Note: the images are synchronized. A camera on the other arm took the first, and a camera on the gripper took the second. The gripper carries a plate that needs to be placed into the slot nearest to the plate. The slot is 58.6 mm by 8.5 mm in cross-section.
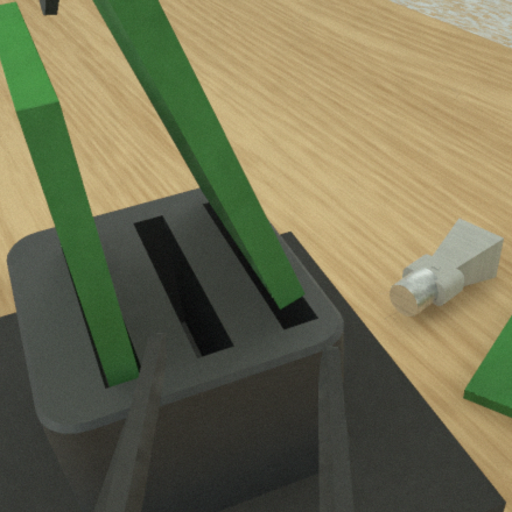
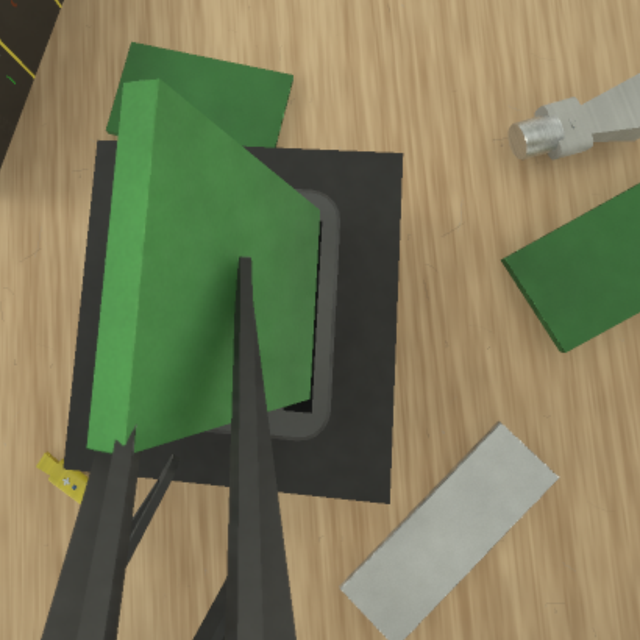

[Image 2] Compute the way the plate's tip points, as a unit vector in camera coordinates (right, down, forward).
[0.41, 0.15, 0.90]

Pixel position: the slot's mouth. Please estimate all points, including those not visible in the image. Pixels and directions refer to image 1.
[253, 254]

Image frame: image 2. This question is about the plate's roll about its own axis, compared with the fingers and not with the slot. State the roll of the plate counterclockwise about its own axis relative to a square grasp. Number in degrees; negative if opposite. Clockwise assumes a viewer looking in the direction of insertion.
0

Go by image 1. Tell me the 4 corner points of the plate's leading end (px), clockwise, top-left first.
[202, 193], [222, 181], [305, 294], [280, 309]

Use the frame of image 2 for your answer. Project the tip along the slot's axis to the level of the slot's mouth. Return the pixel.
[304, 302]

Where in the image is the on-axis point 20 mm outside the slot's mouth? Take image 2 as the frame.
[306, 312]

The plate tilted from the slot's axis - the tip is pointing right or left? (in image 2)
Right

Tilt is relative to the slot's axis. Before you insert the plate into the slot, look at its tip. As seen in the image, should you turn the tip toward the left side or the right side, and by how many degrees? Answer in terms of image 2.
The left side, 18 degrees

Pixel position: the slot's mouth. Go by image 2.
[303, 314]

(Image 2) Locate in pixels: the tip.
[304, 302]

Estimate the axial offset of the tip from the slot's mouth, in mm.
2.8 mm

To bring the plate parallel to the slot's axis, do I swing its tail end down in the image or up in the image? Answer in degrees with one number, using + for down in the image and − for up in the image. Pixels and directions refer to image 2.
+1

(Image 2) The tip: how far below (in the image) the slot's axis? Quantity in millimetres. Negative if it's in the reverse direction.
-3.6

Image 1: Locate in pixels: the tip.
[248, 238]

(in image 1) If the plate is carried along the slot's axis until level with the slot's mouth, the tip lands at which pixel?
[249, 247]

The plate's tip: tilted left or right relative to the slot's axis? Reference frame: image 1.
Right

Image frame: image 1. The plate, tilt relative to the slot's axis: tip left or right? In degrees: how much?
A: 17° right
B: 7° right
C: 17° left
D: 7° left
A

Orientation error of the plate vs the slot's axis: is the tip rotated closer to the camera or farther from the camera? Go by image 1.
Farther

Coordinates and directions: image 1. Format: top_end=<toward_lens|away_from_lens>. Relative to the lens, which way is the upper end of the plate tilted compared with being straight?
top_end=toward_lens

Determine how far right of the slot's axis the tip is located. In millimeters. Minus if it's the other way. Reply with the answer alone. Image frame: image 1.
-1.0

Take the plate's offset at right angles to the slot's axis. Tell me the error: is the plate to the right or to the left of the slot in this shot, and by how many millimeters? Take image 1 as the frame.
To the left, 1.0 millimeters
